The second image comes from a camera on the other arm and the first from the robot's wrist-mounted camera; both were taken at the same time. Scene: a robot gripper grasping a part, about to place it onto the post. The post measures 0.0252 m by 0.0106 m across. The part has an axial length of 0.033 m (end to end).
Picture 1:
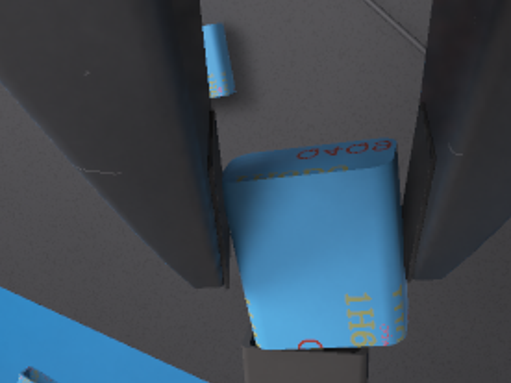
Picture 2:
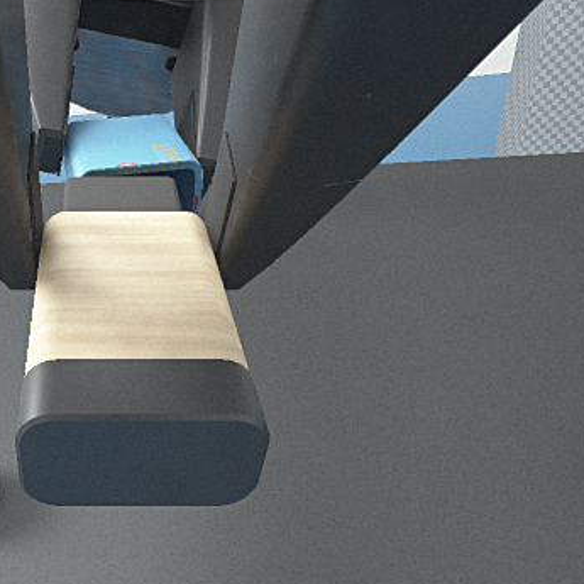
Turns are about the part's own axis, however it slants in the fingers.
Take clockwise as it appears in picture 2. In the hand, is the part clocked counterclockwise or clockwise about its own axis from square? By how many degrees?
counterclockwise, 12.8°
